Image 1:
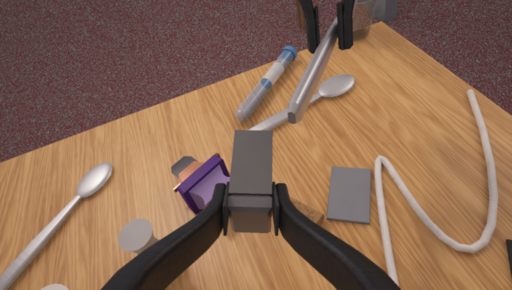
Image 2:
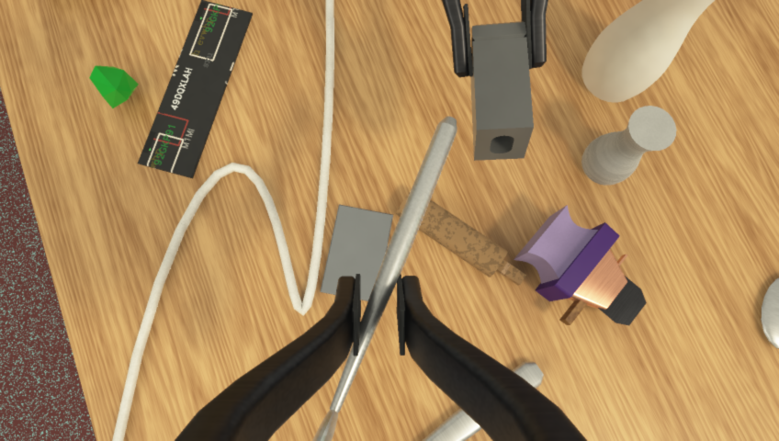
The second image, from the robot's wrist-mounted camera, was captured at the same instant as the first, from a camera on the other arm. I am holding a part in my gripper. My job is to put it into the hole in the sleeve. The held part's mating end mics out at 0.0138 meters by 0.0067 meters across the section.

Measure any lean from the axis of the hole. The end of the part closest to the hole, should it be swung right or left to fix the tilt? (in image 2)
It should be swung left.

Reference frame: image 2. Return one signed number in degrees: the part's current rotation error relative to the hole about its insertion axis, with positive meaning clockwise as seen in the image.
8

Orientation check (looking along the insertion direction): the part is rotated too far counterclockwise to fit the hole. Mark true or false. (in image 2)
False
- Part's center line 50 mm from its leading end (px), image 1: (322, 55)

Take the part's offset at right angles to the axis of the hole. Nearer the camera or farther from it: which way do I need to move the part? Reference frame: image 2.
Farther from it.

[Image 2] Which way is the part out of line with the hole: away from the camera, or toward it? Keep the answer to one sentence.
It is out of line toward the camera.
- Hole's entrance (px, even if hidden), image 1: (254, 145)
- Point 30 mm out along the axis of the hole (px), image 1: (256, 104)
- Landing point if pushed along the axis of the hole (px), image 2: (450, 119)
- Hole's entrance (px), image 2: (501, 145)
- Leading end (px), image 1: (291, 118)
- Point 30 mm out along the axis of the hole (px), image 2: (506, 222)
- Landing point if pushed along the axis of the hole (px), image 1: (291, 119)
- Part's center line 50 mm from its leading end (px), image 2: (394, 259)
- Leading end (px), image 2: (450, 122)
